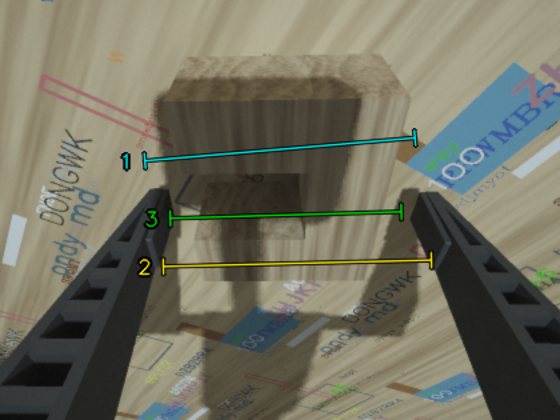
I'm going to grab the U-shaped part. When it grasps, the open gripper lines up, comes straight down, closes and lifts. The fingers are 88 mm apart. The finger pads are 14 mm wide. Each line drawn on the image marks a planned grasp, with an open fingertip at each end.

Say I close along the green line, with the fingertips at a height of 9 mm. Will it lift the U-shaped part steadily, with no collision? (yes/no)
yes
